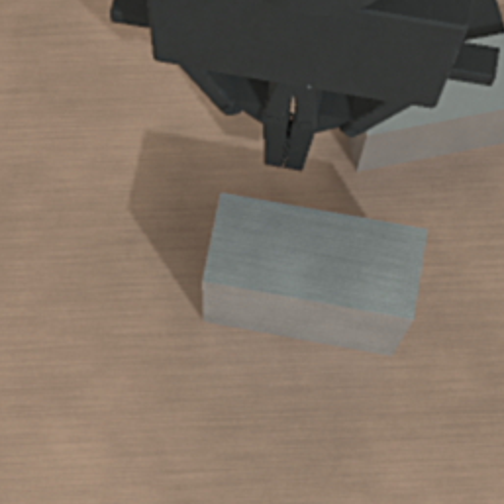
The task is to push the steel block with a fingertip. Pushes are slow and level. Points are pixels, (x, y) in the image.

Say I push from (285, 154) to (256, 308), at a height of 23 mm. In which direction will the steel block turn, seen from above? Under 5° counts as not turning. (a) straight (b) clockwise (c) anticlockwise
c
